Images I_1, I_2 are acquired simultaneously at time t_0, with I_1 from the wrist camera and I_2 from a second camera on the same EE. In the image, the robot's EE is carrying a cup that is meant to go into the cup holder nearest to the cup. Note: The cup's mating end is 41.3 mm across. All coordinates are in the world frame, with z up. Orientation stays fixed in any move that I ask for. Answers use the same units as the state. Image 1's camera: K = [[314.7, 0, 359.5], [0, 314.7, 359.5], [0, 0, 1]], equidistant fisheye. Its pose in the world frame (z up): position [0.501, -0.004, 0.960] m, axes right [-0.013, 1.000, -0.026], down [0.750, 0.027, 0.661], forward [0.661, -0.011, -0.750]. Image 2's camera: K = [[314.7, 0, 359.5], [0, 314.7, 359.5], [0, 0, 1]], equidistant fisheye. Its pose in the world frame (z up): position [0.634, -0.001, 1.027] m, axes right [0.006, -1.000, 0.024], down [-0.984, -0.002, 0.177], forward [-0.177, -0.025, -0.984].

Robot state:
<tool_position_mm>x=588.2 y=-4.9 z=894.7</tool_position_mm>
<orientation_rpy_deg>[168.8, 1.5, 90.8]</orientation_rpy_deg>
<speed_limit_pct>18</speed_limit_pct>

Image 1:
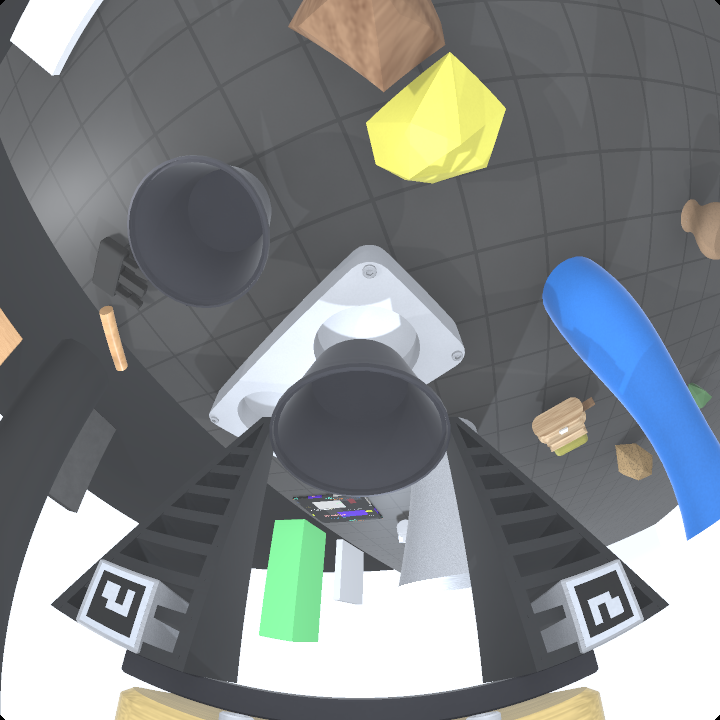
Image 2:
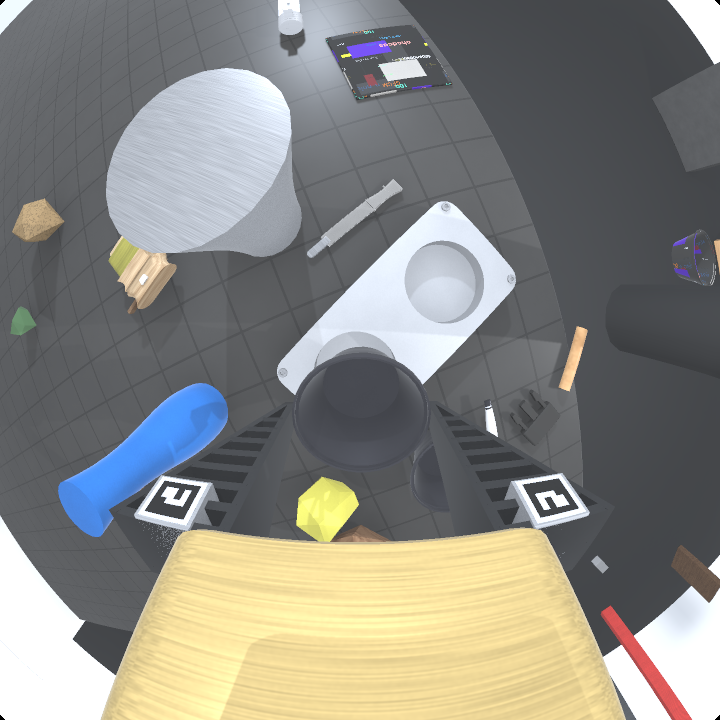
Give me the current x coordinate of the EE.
588.2
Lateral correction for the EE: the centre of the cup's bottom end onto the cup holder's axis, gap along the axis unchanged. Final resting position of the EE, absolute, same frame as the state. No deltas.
x=589.0 y=-2.4 z=894.7
